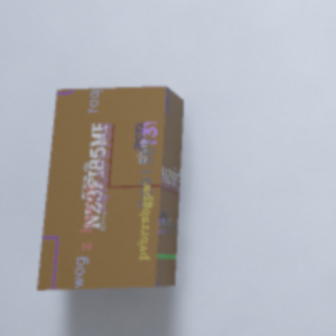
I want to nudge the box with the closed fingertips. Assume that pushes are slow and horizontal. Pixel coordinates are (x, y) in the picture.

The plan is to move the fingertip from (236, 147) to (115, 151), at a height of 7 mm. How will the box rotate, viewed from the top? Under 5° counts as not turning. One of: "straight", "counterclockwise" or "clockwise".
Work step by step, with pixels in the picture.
In the picture, it goes mostly left.
The center of mass is at (116, 188). Projected to the push's height, it's at (121, 189).
The push's line passes above the center of mass.
Pushing left, above the center of mass, turns it counterclockwise.
Answer: counterclockwise
